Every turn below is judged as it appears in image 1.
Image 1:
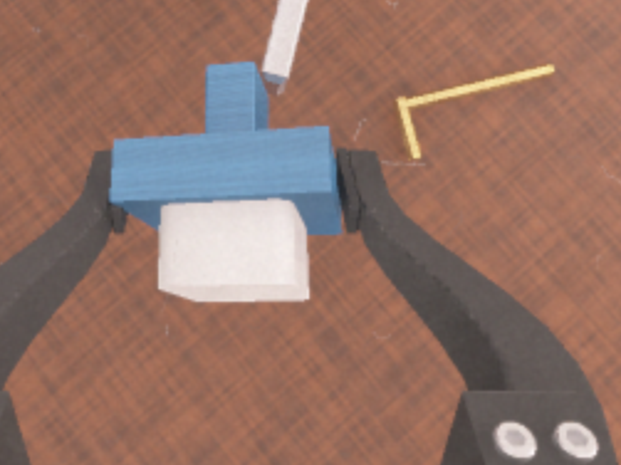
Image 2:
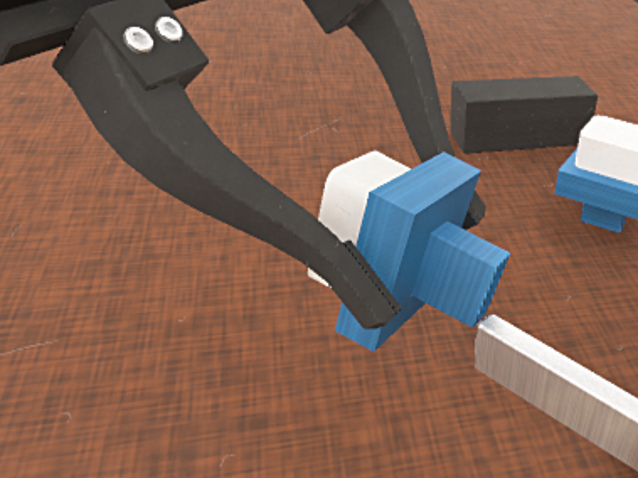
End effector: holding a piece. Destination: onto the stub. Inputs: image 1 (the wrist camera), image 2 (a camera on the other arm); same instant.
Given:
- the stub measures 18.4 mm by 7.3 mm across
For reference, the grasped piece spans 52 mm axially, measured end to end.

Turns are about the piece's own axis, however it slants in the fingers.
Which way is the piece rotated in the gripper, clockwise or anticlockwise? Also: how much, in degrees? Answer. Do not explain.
11° anticlockwise
